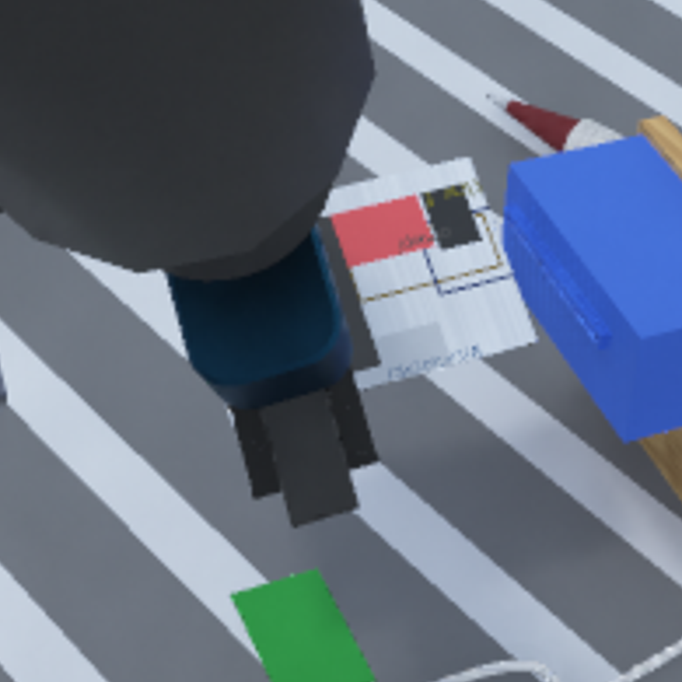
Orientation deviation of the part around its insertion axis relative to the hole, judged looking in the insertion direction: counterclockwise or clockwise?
clockwise
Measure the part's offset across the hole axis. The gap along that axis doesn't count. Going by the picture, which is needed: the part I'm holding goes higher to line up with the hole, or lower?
lower
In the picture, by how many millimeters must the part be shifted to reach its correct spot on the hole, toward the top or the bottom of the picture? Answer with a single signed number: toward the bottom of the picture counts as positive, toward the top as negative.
+10.3 mm
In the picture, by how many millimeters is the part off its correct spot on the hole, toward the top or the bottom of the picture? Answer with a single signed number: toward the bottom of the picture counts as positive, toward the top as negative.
-10.3 mm
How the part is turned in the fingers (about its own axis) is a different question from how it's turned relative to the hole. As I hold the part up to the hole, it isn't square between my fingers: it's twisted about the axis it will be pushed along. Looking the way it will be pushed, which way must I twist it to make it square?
Clockwise
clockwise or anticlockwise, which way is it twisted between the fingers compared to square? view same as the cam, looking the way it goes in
anticlockwise
